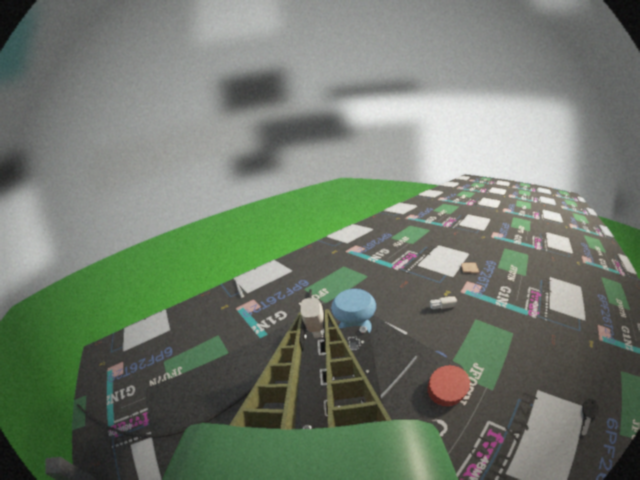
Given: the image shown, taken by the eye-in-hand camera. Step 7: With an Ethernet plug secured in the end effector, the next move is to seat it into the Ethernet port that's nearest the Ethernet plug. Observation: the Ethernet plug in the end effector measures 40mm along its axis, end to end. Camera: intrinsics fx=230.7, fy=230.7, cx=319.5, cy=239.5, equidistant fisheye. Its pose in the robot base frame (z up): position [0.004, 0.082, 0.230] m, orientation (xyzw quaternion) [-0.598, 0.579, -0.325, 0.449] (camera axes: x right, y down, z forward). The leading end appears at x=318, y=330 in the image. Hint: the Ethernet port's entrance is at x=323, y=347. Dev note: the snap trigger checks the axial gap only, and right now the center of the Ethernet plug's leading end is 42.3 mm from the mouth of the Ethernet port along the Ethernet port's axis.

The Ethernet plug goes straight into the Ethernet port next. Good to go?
Yes. It's lined up and straight, so guide it straight in.

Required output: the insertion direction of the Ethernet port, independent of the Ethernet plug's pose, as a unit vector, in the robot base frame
[0.38, 0.05, -0.92]

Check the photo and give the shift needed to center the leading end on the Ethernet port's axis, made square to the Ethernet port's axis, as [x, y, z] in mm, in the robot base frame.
[-0.2, 0.0, -0.1]

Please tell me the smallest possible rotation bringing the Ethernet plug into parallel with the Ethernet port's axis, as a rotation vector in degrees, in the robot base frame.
[0, 0, 0]

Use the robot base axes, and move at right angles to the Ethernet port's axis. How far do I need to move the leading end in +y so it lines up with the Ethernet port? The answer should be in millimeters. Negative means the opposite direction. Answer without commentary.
0

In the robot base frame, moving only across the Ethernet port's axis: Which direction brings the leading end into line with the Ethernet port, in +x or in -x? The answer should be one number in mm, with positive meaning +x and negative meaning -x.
0
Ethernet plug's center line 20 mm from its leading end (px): x=314, y=320
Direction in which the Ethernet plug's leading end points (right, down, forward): [0.11, 0.69, 0.71]
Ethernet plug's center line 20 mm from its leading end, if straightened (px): x=314, y=319
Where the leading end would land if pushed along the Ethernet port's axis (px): x=323, y=346
